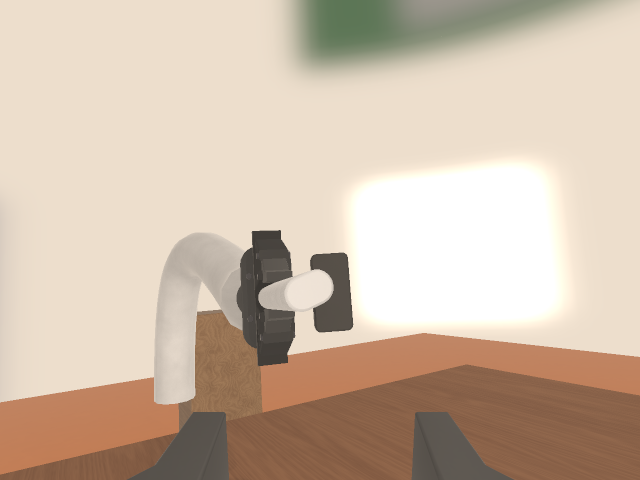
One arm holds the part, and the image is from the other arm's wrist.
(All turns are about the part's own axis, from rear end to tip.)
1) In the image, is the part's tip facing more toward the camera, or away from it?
Toward
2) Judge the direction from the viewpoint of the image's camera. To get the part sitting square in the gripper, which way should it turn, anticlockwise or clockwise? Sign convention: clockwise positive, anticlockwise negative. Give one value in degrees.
21
